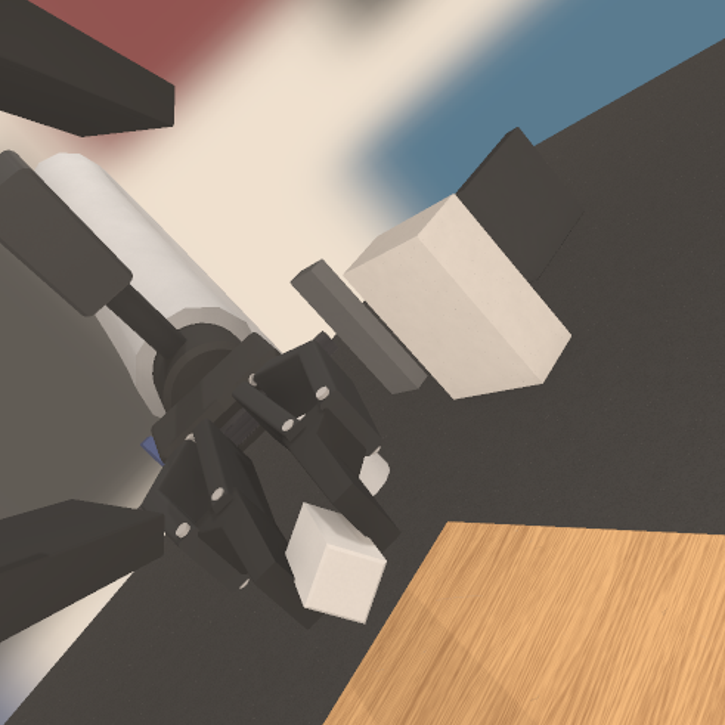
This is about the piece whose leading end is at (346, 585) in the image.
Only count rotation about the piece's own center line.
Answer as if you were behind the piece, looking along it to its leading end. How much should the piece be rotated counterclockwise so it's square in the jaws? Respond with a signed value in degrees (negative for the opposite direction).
27

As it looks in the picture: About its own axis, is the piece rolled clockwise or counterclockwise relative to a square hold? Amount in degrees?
Counterclockwise, 27 degrees

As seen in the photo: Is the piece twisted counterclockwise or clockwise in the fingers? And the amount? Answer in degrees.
Counterclockwise, 27 degrees

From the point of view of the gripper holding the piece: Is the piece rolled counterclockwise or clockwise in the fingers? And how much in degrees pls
Clockwise, 27 degrees
